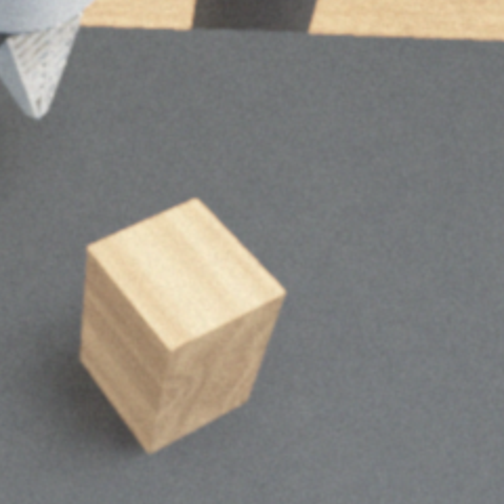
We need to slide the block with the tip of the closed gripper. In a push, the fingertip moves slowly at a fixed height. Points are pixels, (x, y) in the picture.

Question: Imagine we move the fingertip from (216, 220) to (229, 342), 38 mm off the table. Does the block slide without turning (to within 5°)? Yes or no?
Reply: No
